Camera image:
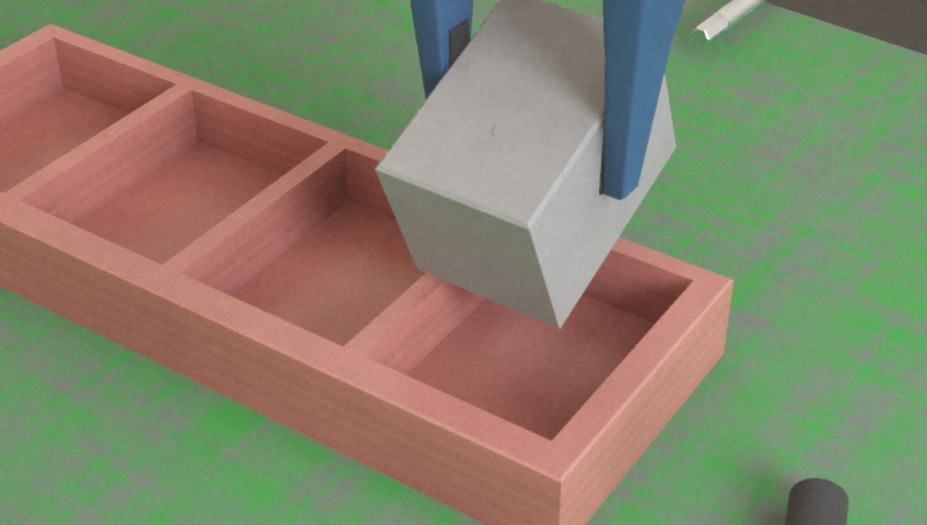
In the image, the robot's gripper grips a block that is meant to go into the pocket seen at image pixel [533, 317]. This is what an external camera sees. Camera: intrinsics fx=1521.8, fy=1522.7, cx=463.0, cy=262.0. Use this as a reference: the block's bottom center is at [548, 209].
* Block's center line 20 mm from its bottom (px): [530, 147]
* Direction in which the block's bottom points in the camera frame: [0.21, 0.55, 0.81]
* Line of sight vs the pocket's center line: 51°
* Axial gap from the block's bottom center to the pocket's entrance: 11 mm
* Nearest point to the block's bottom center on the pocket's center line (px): [535, 272]
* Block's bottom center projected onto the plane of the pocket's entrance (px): [546, 253]

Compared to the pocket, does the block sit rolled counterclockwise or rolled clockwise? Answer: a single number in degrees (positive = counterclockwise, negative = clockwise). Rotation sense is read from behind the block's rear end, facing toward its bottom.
-1

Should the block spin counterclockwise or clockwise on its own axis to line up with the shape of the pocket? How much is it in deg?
1° counterclockwise

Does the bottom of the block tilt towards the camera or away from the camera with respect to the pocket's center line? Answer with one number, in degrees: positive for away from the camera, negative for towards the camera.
19

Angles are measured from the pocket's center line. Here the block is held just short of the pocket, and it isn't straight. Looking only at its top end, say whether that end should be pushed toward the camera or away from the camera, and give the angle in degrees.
Away from the camera, 19°

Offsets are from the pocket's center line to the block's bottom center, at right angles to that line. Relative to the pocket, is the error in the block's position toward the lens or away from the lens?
Away from the lens
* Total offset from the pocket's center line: 20 mm
